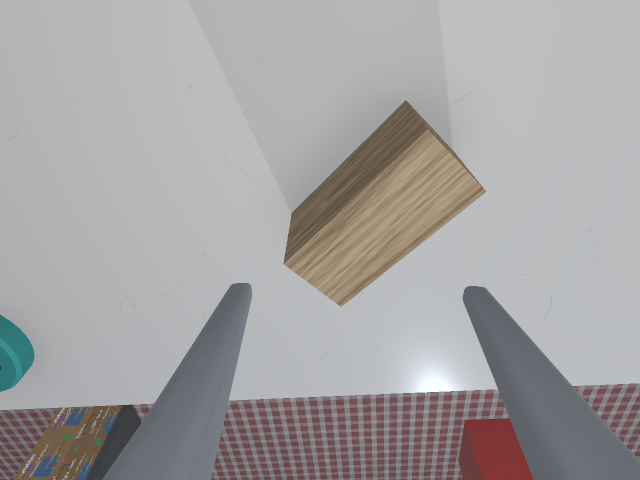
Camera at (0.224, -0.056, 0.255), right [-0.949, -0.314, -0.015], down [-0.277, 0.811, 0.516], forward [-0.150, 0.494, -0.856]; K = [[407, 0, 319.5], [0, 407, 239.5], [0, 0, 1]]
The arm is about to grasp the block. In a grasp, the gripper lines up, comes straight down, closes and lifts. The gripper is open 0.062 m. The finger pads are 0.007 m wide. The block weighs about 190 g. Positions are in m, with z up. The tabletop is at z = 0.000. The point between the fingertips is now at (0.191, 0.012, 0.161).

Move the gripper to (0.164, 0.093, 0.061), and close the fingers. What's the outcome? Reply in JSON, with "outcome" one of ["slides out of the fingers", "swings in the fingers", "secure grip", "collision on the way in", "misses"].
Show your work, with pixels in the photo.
Open fingertips: (290, 298) and (392, 300)
Their height above the table: 0.061 m
Way in: clear.
The fingers overlap it by 0.002 m from their tips.
They meet a corner or a slope.
That's too steep for friction to hold.
Answer: {"outcome": "slides out of the fingers"}

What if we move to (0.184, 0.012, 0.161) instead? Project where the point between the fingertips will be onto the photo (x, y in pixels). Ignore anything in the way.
(378, 297)

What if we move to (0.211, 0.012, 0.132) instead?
(299, 226)
